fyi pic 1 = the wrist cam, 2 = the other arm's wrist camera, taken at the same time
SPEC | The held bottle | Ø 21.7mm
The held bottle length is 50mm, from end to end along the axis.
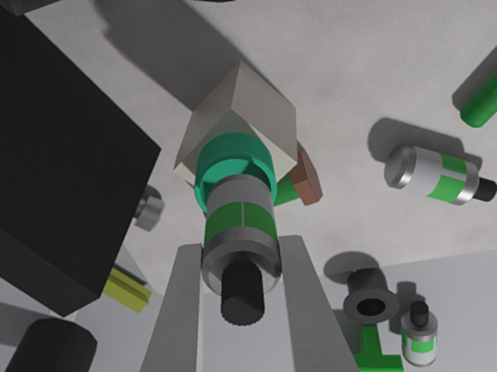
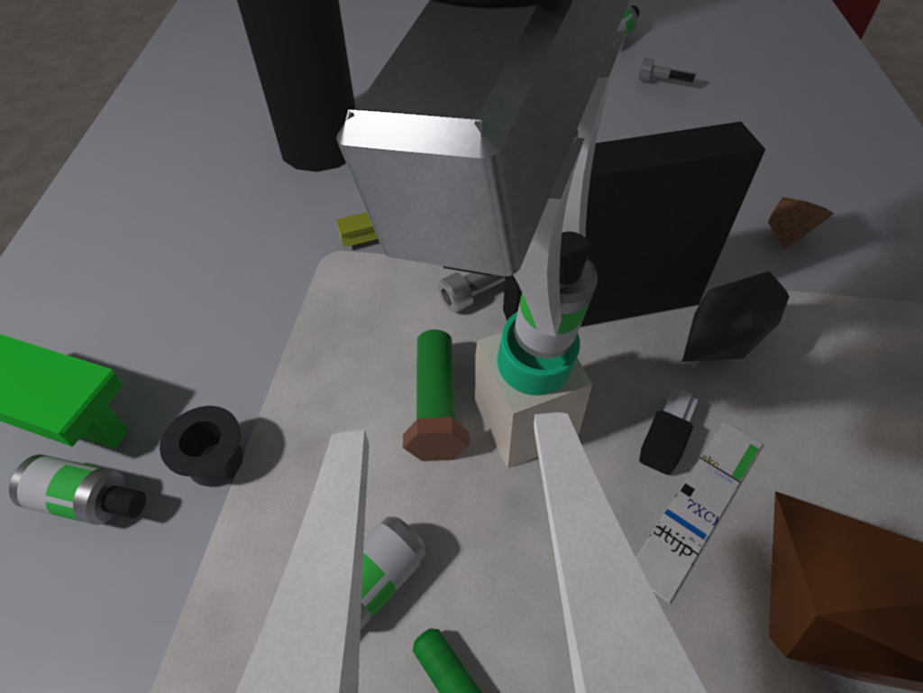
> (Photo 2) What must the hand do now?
Move the held bottle 1.4 mm farther from the camera. Then push it straight in.
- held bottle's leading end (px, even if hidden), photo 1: x=239, y=198
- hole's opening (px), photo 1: x=235, y=190
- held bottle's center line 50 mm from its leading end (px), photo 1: x=242, y=309
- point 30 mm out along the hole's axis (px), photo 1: x=236, y=244
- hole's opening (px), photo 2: x=541, y=339
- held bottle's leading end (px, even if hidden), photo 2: x=543, y=334
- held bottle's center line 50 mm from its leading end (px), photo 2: x=571, y=246
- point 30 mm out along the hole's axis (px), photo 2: x=555, y=293
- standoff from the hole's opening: 6.1 mm
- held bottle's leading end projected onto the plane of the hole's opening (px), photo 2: x=541, y=343
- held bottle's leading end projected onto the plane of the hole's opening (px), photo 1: x=239, y=189
